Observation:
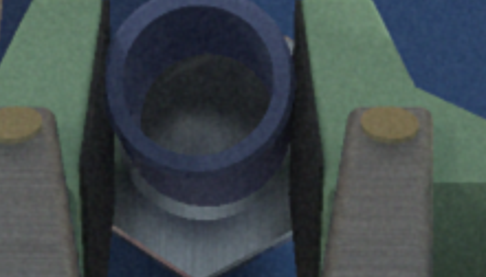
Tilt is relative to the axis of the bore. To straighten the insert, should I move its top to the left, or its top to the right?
Top to the right
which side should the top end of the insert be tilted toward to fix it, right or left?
right
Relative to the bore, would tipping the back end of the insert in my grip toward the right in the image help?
Yes
